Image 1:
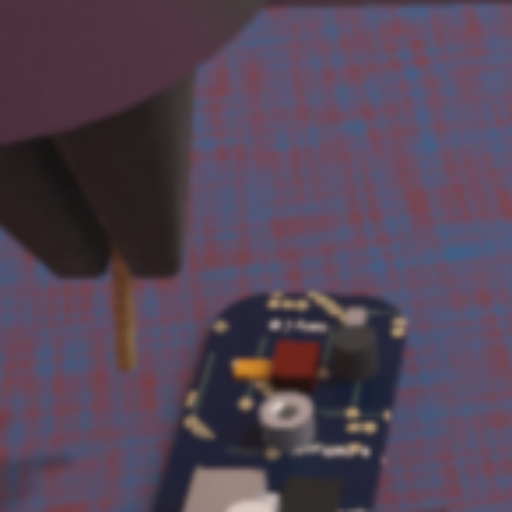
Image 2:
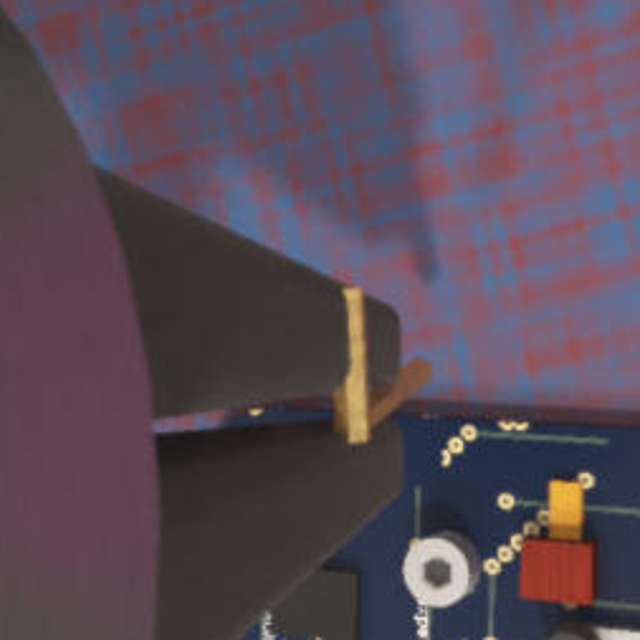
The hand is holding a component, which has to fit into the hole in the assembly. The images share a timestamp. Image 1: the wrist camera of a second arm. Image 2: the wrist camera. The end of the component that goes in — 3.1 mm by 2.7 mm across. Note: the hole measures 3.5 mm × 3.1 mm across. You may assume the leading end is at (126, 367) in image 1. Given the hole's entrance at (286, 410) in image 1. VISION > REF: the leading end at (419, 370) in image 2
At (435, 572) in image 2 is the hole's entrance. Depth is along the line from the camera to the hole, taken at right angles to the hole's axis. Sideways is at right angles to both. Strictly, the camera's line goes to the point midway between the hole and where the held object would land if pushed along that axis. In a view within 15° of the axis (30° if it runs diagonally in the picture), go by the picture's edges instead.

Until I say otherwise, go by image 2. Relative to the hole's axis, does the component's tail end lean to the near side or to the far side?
Near side
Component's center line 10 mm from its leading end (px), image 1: (123, 306)
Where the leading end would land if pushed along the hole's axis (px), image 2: (440, 366)
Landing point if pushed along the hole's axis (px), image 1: (132, 405)
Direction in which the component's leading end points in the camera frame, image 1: [-0.04, 0.90, 0.43]
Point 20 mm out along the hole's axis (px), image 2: (371, 611)
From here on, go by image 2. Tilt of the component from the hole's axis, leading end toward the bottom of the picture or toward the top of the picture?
Up
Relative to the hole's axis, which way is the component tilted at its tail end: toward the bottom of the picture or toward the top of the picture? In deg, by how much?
7° down
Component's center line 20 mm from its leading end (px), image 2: (381, 399)
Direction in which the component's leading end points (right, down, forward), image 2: [0.24, -0.07, 0.97]
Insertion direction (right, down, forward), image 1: [0.03, 0.83, 0.56]
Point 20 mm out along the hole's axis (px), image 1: (272, 300)
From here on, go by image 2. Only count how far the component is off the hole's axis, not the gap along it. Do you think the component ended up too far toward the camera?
Yes
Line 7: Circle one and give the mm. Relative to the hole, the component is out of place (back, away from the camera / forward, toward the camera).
Forward, toward the camera, 9.4 mm
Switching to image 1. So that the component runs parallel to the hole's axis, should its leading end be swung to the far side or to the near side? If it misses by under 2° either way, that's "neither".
Far side
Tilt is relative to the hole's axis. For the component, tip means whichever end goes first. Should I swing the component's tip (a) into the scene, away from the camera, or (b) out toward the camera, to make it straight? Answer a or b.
a
